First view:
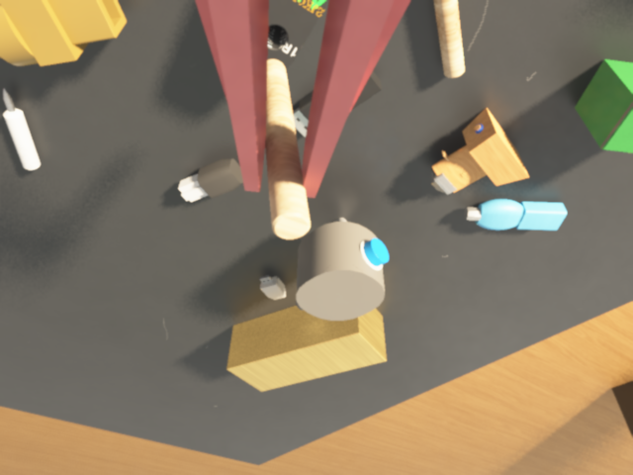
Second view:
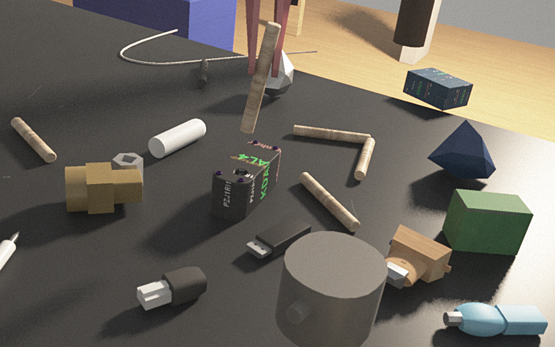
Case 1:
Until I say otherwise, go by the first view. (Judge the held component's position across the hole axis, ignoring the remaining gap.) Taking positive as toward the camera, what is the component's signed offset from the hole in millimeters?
+2.4 mm
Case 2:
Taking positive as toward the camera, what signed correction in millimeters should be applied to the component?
-2.4 mm
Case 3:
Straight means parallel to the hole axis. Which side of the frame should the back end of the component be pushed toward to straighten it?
Left
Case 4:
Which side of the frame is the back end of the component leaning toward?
Right
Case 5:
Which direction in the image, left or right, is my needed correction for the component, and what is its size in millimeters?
Left, 0.7 mm
